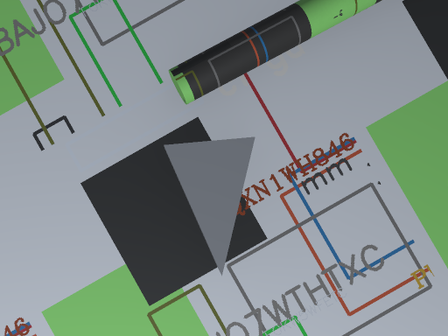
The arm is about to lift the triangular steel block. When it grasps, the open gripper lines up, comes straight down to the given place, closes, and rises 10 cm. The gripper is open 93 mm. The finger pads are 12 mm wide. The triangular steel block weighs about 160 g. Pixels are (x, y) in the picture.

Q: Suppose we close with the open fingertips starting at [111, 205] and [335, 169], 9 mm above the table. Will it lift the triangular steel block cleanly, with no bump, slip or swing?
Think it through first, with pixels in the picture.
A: Way in: clear.
The fingers overlap it by 14 mm from their tips.
Width at the pads: 26 mm
Once gripped, the pads press on it about 20° from head-on.
Weight: about 160 g
Center of mass: [211, 185], 1 mm horizontally from the middle of where it's gripped
The pads can hold that.
Answer: Yes.
